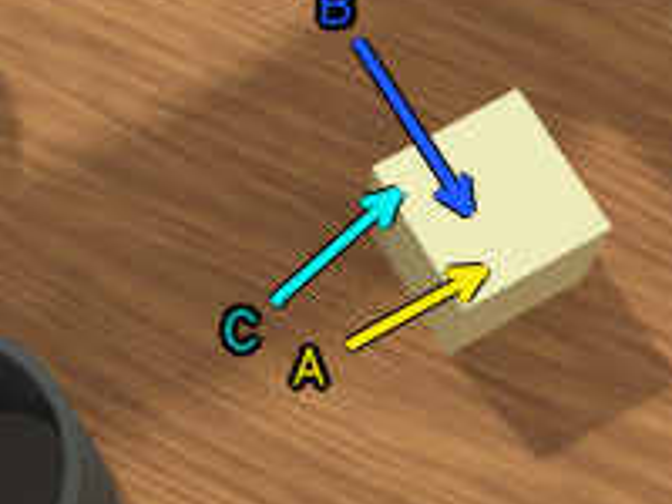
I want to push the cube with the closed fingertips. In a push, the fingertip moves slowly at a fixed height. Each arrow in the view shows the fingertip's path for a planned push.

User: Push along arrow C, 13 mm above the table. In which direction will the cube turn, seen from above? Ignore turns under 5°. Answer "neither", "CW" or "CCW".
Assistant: CW
